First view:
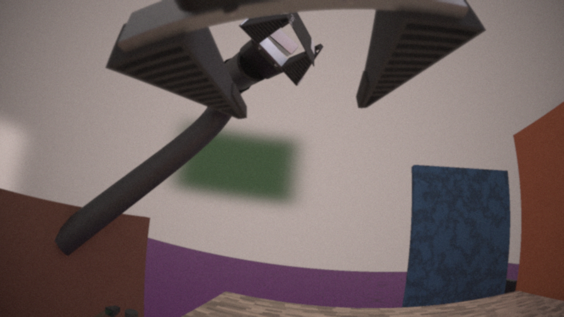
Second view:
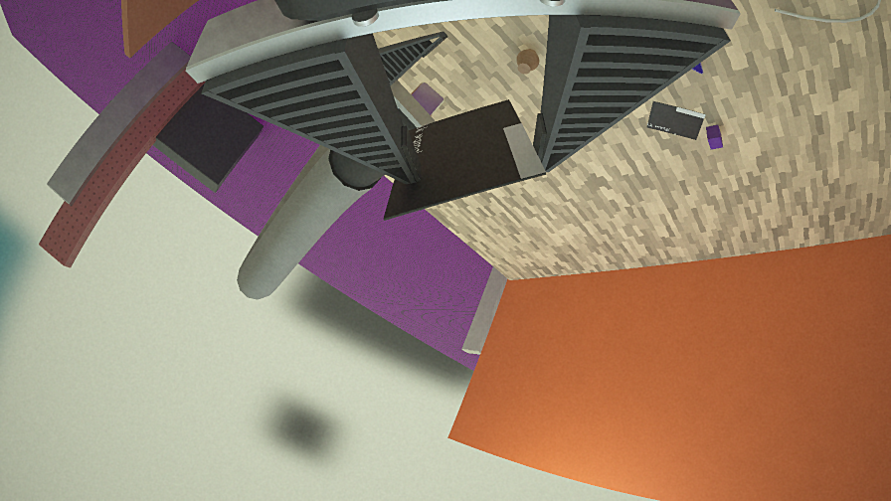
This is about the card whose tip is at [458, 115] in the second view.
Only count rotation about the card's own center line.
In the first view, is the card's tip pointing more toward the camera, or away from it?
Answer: Toward
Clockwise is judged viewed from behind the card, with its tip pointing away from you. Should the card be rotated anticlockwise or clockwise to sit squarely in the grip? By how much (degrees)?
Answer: Clockwise, 12°
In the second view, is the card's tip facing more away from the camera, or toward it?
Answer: Away
